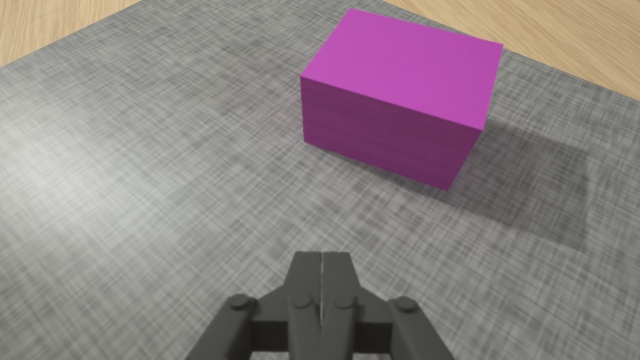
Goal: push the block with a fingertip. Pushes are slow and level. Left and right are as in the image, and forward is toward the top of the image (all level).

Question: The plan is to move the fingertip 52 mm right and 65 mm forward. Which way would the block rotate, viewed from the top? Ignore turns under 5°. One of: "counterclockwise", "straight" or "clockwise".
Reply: counterclockwise
